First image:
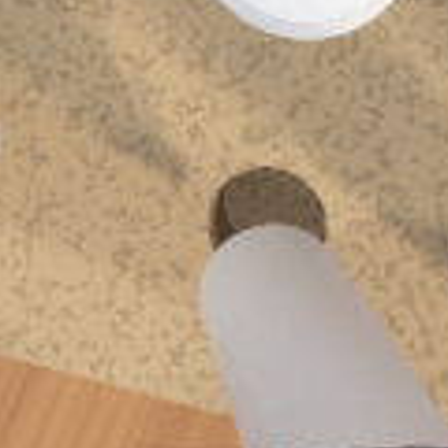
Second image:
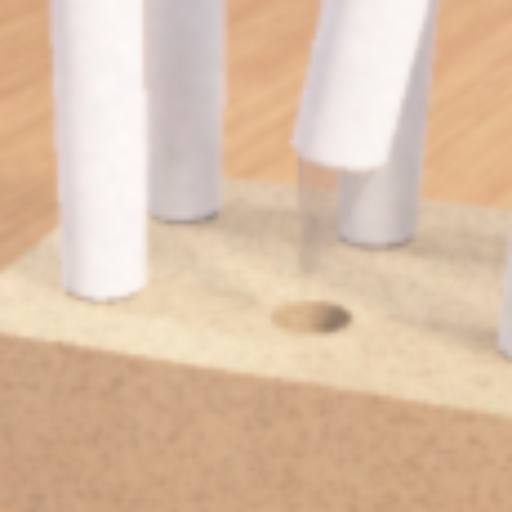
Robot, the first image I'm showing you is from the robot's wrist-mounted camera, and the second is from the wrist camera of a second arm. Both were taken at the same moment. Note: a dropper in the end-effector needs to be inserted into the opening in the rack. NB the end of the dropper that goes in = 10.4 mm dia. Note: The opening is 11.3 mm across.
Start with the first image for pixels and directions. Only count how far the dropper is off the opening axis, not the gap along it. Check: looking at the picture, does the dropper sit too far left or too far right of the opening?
Too far left
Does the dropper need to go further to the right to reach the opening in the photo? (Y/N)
Y
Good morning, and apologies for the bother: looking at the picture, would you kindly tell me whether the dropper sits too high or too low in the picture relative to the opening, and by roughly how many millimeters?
Too low, by 1.5 mm
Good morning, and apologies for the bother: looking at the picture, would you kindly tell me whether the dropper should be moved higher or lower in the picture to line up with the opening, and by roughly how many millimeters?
Higher, by 1.5 mm
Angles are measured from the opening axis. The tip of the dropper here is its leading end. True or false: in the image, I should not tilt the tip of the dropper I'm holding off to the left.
True
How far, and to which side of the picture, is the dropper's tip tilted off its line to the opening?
10° to the left
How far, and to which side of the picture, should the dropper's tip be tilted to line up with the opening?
10° to the right
